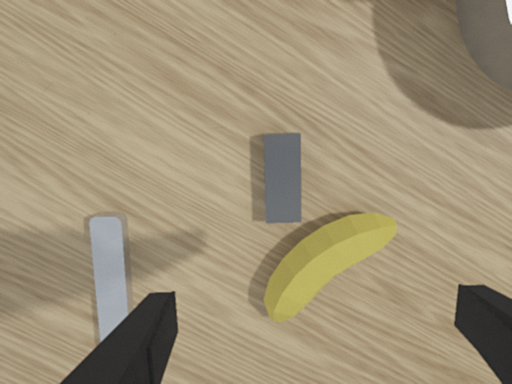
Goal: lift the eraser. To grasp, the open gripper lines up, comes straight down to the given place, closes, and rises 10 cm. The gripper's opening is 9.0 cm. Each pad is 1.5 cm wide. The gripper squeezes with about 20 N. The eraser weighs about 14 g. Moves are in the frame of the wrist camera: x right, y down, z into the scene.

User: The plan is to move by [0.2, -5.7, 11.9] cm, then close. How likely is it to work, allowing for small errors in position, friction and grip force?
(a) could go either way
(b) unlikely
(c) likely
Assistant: a

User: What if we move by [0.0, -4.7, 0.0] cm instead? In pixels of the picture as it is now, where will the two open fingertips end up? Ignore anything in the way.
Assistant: [177, 166] and [455, 159]
